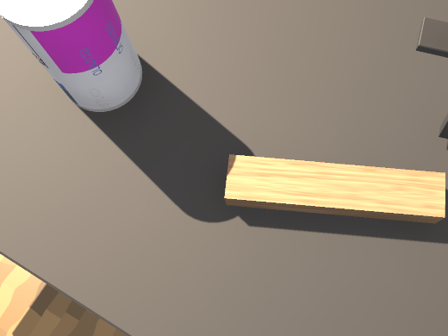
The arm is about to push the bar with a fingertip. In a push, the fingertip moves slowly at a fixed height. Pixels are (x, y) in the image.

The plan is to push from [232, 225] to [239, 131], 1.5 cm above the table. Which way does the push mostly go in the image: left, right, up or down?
up

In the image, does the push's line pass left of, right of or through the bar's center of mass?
Left of it

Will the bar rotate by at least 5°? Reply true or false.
true
